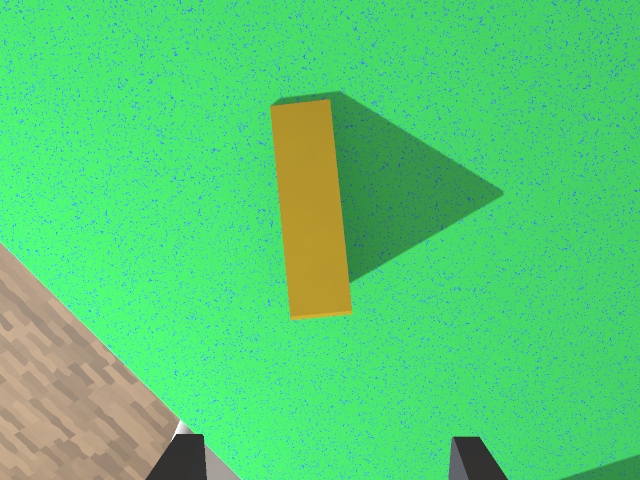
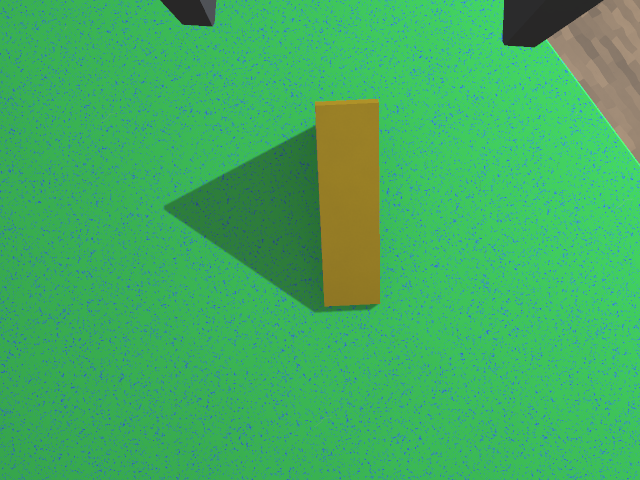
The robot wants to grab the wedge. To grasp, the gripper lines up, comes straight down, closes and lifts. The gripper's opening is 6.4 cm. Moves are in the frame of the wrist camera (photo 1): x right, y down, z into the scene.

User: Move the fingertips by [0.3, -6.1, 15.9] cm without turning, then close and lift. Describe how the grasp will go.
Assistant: It's held firmly, and lifts cleanly.
